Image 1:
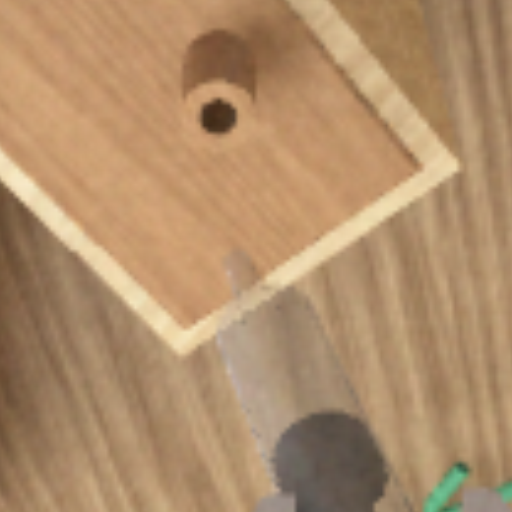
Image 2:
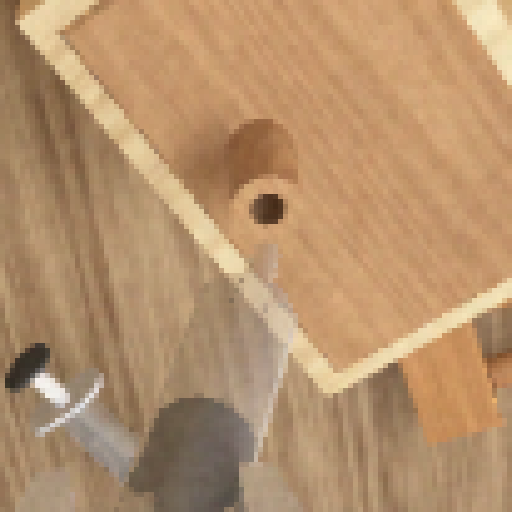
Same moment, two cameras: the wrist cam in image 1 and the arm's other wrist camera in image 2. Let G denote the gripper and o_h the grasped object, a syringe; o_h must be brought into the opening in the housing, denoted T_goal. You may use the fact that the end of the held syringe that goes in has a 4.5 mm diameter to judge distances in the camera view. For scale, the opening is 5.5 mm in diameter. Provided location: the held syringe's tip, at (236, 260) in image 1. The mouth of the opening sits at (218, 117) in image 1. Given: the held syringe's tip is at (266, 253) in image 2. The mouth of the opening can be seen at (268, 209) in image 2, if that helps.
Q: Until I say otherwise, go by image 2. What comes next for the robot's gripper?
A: Tilt the syringe's rear end 13 deg right and 3 deg away from the camera, pivoting on its leading end. Move the syringe 0.9 mm right and 8.5 mm away from the camera. Then push it straight in.

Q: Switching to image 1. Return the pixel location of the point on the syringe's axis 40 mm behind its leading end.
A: (319, 446)

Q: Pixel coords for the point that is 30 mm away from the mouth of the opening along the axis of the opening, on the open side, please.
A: (216, 223)

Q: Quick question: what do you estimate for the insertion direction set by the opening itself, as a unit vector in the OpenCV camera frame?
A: [-0.02, -0.59, 0.80]

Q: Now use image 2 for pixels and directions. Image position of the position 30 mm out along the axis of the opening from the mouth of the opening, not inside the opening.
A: (282, 325)

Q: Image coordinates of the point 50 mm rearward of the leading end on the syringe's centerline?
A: (186, 489)

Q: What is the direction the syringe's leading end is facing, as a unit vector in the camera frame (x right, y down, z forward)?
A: [0.28, -0.56, 0.78]

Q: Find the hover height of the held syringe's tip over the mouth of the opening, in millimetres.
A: 25.5 mm

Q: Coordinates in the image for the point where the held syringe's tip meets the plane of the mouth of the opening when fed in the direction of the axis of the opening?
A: (256, 159)

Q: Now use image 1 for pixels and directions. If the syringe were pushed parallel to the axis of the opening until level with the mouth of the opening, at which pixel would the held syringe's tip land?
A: (236, 168)

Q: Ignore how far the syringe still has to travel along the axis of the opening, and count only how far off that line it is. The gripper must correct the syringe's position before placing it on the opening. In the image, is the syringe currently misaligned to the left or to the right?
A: To the right

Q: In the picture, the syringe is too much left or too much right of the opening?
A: Too much right
